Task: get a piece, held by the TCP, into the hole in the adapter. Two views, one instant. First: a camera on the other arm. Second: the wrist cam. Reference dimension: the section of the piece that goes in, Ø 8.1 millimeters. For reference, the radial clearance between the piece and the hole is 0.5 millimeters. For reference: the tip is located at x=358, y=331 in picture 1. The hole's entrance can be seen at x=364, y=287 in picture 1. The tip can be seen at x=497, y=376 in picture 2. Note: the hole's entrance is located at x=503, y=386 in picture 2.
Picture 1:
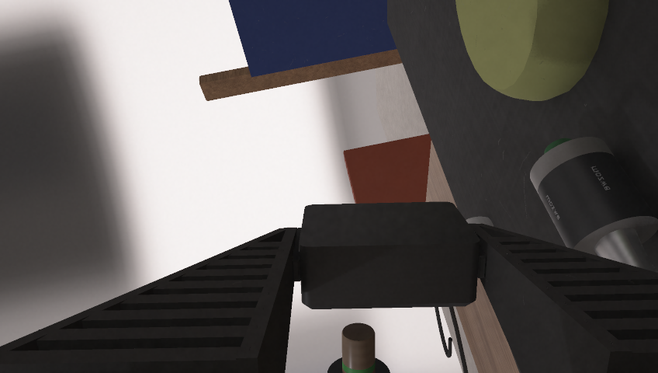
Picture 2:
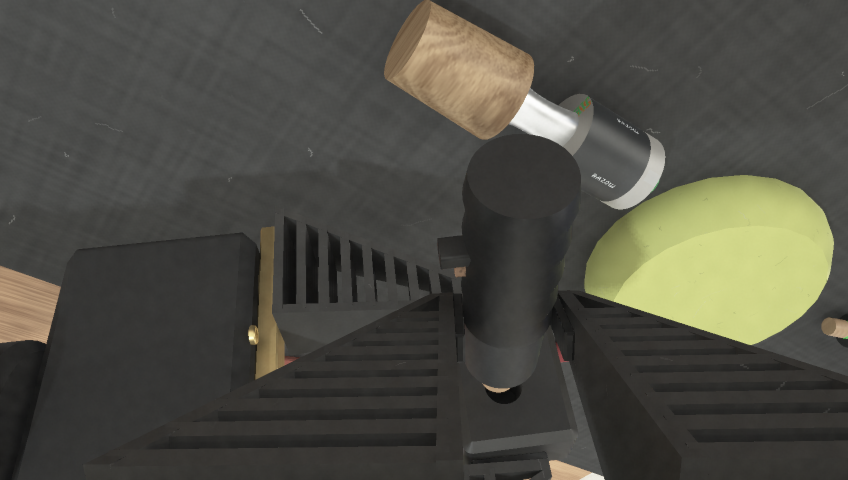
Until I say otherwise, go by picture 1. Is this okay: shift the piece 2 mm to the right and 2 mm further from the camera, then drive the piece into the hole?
Yes. It's already straight, so go ahead.
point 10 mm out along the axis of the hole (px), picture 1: x=364, y=323
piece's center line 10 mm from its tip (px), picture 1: x=358, y=366
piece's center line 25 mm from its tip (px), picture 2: x=504, y=324
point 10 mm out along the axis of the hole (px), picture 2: x=506, y=369
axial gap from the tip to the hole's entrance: 11 mm
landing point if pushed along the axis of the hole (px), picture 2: x=495, y=394
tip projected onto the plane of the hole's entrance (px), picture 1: x=357, y=292
